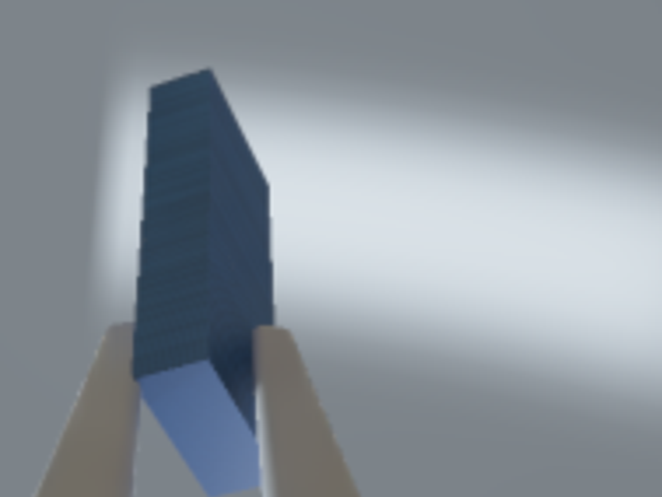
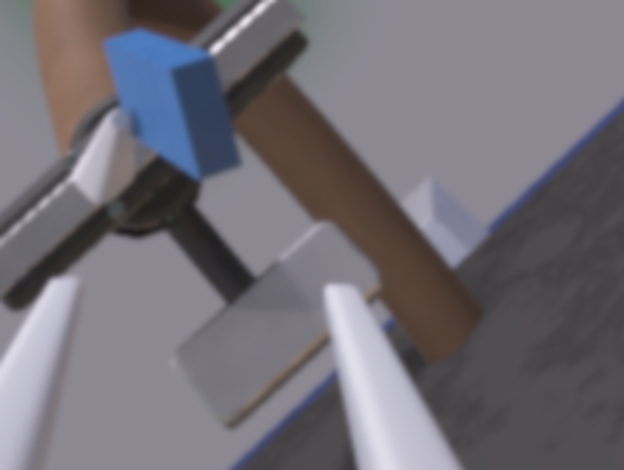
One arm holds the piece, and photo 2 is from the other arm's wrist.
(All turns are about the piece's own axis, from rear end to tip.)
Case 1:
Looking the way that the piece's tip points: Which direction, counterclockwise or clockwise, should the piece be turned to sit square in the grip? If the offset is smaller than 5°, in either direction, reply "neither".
clockwise

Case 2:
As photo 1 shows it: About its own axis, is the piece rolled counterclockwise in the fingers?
yes

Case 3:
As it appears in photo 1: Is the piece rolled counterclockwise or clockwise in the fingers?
counterclockwise

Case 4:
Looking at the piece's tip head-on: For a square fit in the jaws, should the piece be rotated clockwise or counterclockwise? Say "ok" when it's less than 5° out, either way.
counterclockwise

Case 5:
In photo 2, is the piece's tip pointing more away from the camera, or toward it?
toward
